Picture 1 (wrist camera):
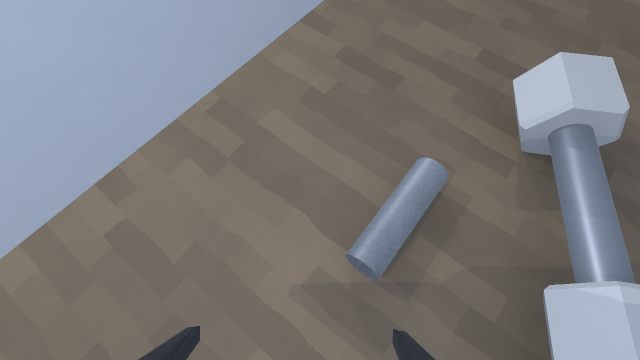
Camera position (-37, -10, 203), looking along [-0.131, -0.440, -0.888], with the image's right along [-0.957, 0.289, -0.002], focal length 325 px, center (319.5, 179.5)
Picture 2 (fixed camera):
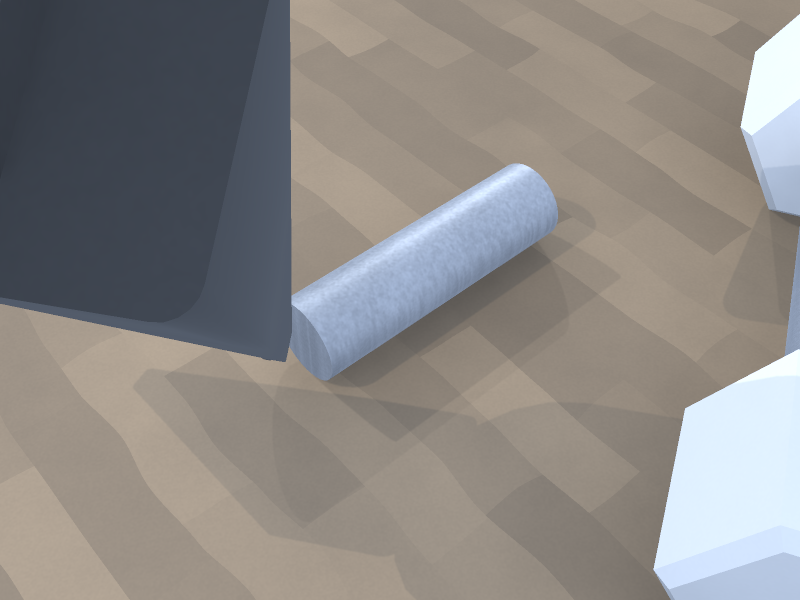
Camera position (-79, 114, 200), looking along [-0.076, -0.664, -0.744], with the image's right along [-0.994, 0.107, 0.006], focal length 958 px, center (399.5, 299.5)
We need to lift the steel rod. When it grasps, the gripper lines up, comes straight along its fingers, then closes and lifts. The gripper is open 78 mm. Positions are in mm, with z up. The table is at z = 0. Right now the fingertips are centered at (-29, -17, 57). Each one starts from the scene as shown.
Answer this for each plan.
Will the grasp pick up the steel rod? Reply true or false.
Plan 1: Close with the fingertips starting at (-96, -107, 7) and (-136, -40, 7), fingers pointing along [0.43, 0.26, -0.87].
true
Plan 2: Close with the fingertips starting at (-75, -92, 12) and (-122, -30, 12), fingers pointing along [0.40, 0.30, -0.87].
true
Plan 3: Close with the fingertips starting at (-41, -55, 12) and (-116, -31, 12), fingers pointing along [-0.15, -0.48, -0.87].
false
